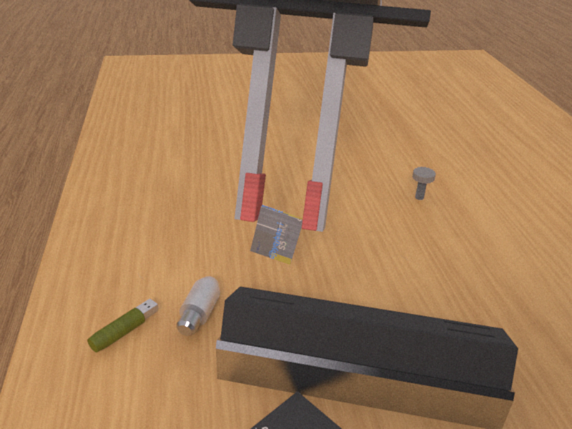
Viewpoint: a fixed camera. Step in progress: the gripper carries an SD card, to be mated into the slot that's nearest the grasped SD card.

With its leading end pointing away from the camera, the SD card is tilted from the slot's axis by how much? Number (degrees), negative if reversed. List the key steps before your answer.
If it were straight, the SD card would be seen about 79° from end-on
It's seen about 50° from end-on
Its tail end leans 79 - 50 = 29° nearer to the camera, so its leading end points further from the camera
Final answer: 29

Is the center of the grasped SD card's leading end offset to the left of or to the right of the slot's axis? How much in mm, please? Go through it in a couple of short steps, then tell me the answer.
Leading end at (270, 257), slot at (271, 300)
Gap along the axis ≈ 24.7 mm
Pushed straight in, it lands at (265, 299)
Its miss has a component of 6.6 px to the left
Scale that way ≈ 1.75 px/mm
Offset = 6.6 / 1.75 = 3.8 mm
Final answer: 3.8 mm left

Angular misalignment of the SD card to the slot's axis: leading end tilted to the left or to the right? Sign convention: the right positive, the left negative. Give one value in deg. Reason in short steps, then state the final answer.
Leading end at (270, 257)
30 mm back along its center line: (281, 215)
If it were straight, that would be at (276, 204)
The difference has a component of 6.4 px to the right
At about 1.82 px/mm, that's 6.4 / 1.82 = 3.5 mm
Its tail end leans asin(3.5 / 30) = 7° that way, so its leading end points to the left
Final answer: -7

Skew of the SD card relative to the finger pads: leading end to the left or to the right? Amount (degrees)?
11 deg left
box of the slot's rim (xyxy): [249, 296, 294, 304]
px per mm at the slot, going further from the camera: 0.5
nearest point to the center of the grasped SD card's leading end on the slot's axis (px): (276, 258)
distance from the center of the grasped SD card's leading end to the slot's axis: 3.8 mm
